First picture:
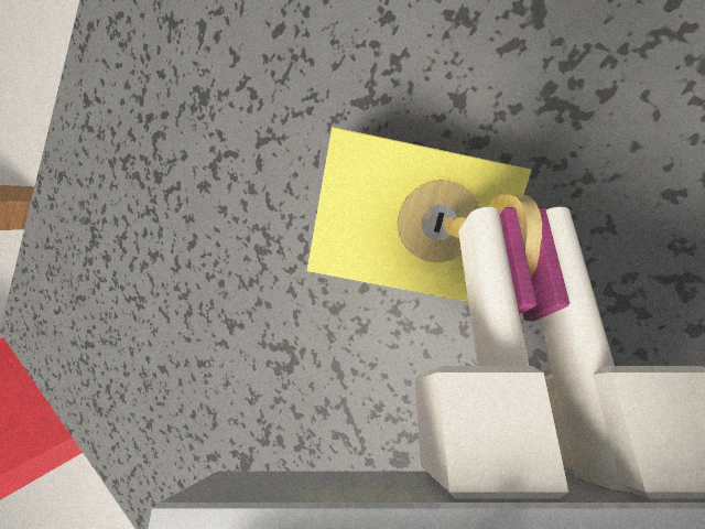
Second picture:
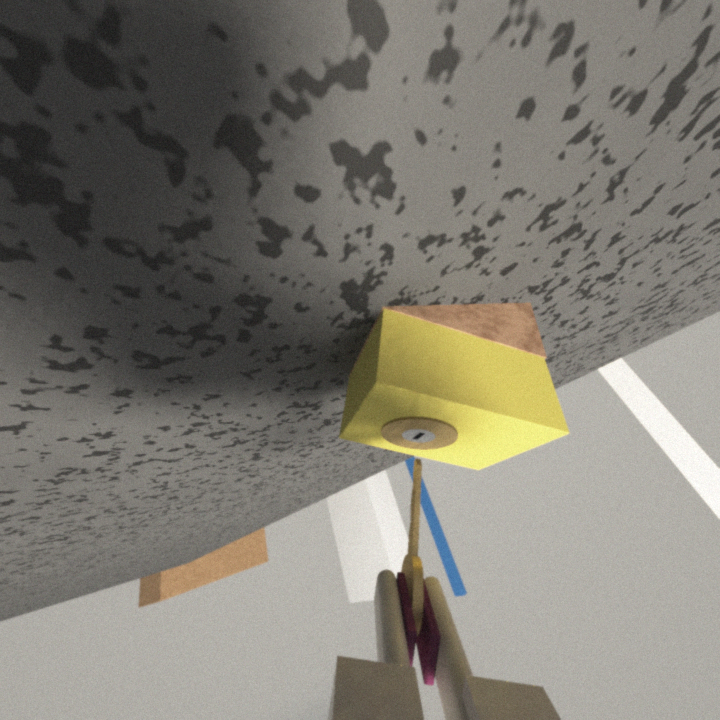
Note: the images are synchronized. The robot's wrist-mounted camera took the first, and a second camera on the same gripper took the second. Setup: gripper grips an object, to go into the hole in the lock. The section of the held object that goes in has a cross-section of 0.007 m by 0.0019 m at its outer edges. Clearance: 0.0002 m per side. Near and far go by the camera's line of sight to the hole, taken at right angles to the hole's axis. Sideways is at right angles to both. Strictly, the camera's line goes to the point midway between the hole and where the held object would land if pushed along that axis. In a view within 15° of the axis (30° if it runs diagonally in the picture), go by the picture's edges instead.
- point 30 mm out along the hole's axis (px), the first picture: x=467, y=236
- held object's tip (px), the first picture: x=446, y=221
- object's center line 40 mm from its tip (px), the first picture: x=507, y=239
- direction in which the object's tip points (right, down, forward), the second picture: [0.17, -0.80, 0.58]
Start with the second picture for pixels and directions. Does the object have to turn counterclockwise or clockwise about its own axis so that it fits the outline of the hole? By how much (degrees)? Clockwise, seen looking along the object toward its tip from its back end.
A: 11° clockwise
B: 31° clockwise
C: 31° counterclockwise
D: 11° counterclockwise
A
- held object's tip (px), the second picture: x=417, y=459
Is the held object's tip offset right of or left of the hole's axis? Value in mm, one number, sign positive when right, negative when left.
0
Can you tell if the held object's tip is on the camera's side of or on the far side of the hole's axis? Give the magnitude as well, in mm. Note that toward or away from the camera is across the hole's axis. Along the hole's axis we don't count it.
far side, 1 mm
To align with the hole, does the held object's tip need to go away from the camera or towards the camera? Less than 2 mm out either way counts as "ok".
ok
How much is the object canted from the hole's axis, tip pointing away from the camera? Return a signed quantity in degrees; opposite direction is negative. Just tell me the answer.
-1
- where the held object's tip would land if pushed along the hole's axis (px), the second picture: x=417, y=437
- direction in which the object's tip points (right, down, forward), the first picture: [-0.05, -0.22, 0.97]
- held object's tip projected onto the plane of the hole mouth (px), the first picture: x=439, y=218
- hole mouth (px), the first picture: x=439, y=222
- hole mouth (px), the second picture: x=418, y=436
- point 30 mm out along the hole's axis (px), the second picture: x=418, y=521
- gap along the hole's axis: 9 mm
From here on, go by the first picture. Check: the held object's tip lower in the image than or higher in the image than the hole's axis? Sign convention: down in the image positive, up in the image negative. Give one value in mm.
-1
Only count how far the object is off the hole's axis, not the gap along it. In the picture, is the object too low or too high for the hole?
It's too high in the picture.
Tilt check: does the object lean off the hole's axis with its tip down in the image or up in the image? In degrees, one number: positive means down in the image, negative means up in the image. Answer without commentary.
2
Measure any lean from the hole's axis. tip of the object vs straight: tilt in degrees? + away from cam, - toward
-2°
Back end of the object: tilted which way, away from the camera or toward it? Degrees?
Away from the camera, 2°
